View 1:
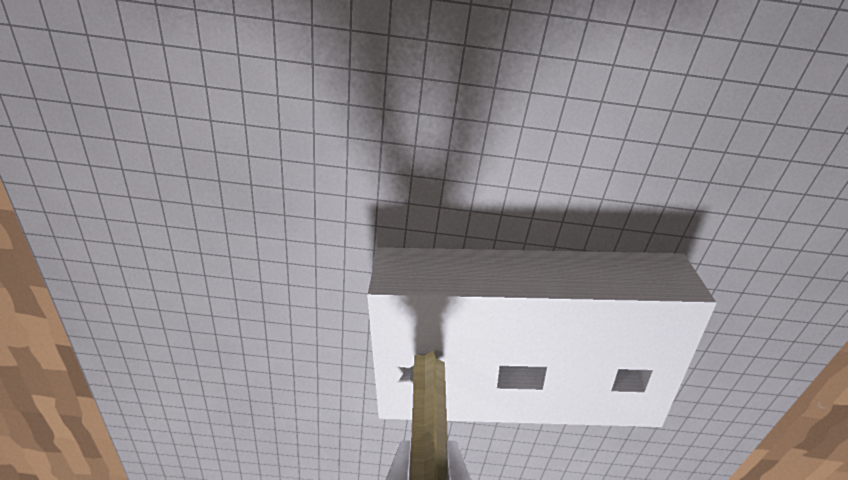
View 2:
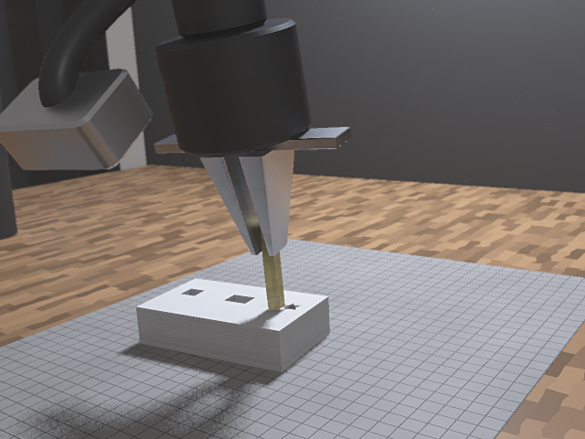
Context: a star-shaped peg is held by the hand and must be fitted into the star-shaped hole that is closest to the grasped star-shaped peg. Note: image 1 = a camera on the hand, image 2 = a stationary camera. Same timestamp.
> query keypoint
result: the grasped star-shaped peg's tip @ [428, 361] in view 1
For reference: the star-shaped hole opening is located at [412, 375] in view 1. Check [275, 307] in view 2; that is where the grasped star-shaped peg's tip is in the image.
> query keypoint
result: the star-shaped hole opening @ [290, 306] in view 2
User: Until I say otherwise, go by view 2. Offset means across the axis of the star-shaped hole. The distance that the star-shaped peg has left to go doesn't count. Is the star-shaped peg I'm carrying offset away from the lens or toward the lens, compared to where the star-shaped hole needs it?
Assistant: It's offset toward the lens.
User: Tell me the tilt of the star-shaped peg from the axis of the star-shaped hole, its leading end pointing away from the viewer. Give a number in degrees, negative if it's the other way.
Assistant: 0
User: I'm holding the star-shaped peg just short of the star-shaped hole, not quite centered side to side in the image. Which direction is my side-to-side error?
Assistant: Leftward.
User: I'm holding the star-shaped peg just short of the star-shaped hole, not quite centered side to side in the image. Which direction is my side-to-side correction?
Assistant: Rightward.
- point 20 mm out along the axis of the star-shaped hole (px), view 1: [408, 425]
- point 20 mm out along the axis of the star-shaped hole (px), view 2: [289, 275]
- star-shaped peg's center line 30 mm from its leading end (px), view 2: [270, 260]
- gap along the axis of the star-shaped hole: 1.5 mm
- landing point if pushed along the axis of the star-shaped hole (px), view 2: [276, 310]
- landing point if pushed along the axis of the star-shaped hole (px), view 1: [428, 358]
